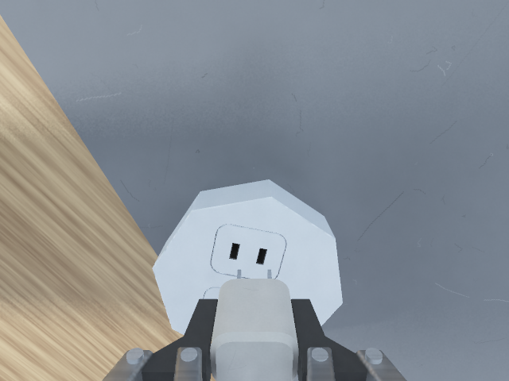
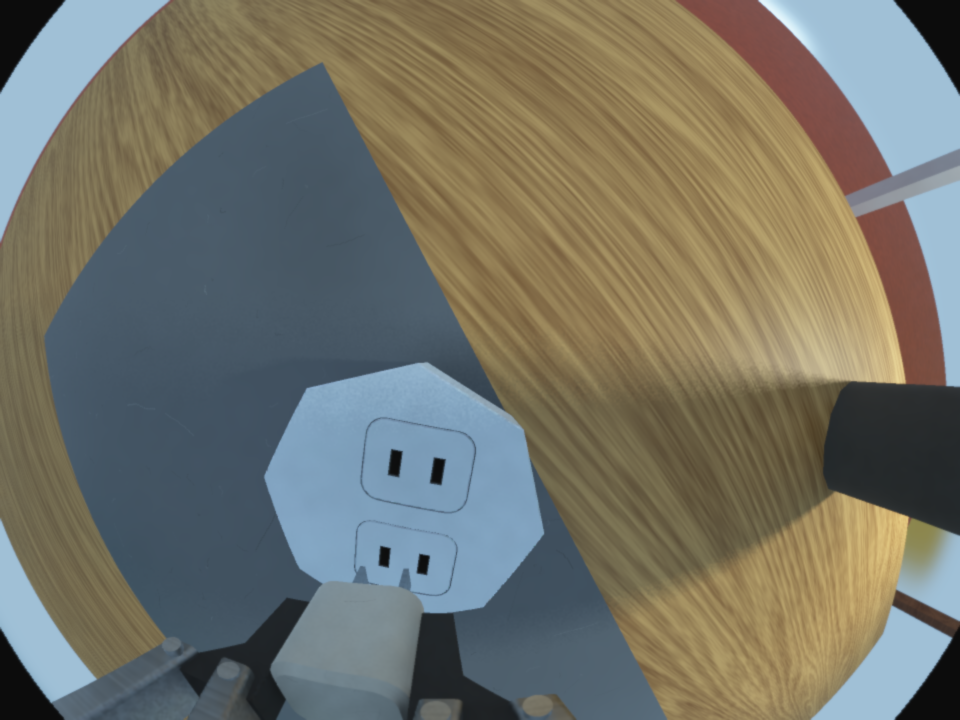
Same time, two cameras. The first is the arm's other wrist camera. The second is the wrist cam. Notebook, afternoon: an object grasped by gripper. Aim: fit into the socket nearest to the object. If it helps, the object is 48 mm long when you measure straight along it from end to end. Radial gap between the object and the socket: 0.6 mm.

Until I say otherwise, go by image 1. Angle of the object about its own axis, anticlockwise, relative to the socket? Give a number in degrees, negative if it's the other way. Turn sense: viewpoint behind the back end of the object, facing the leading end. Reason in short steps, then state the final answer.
Across its leading end, its midline runs from [237, 275] to [271, 275]
Matched to the socket, that would run from [238, 272] to [270, 278]
So it's rolled about 12° anticlockwise
So: 12

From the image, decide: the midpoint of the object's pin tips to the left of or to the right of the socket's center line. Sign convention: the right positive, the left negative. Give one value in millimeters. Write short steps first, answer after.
Leading end at [254, 275], socket at [248, 254]
Gap along the axis ≈ 13.0 mm
Pushed straight in, it lands at [254, 259]
Its miss has a component of 6.4 px to the right
Scale that way ≈ 2.17 px/mm
Offset = 6.4 / 2.17 = 2.9 mm
So: 2.9

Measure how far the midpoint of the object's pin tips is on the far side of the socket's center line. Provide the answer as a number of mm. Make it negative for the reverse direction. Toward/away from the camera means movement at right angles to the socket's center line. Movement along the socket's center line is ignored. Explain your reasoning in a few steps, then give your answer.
Image 1: leading end at [254, 275], socket at [248, 254]
Image 2: leading end at [385, 575], socket at [403, 561]
Let g be the gap along the axis, d the offset away from image 1's camera, and s the offset to the right in image 1
s ≈ 2.9 mm
In image 1 it looks 9.0 mm out along the axis: 0.49 g + 0.87 d - 0.02 s = 9.0
In image 2 it looks 5.8 mm out along the axis: 0.57 g - 0.78 d + 0.26 s = 5.8
Solving: g = 13.0 mm, d = 3.1 mm
So: 3.1

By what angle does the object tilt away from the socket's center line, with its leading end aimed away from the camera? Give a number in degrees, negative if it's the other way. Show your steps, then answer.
Leading end at [254, 275]
30 mm back along its center line: [254, 323]
If it were straight, that would be at [254, 323]
The difference has a component of 0.0 px nearer to the camera
At about 2.36 px/mm, that's 0.0 / 2.36 = 0.0 mm
Its back end leans asin(0.0 / 30) = 0° that way
So: 0

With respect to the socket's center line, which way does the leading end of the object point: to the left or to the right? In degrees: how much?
0°
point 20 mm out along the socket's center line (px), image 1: [247, 278]
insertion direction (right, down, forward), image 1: [0.00, -0.34, 0.94]
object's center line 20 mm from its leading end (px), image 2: [370, 619]
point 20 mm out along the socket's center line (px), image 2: [393, 598]
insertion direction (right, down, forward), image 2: [-0.05, 0.00, 1.00]
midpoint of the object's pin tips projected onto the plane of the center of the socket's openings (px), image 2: [393, 553]

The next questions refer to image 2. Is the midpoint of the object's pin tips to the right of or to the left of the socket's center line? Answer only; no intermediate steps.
left

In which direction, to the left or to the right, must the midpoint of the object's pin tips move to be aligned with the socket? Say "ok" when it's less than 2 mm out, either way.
right
